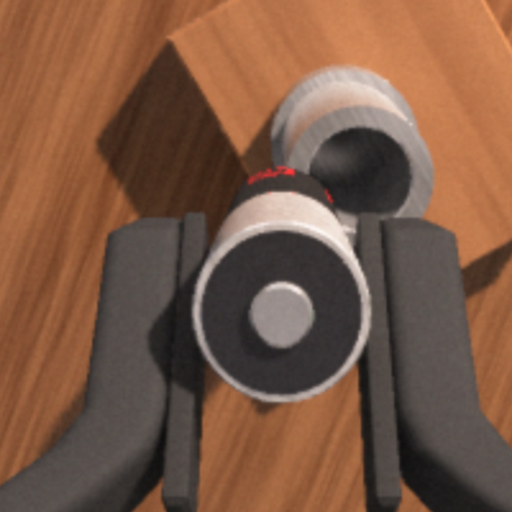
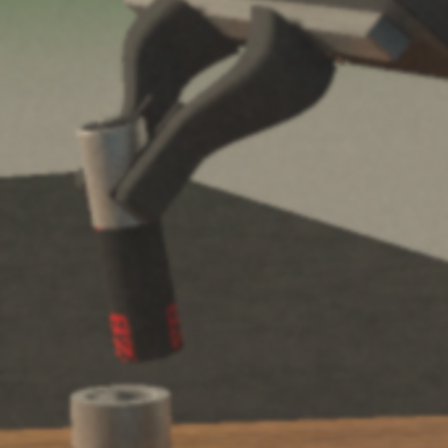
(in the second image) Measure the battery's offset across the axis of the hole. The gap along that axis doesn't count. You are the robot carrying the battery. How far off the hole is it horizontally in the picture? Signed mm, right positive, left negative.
+7.1 mm

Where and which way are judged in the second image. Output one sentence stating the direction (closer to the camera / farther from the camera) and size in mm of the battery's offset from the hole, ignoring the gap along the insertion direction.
The battery is 9.6 mm closer to the camera.

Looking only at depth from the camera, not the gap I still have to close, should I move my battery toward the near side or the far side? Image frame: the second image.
Toward the far side.

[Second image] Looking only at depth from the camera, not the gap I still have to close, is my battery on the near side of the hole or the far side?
It's on the near side.

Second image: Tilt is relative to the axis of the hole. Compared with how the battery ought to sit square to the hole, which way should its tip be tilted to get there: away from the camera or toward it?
Toward it

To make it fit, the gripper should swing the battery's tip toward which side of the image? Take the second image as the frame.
Left
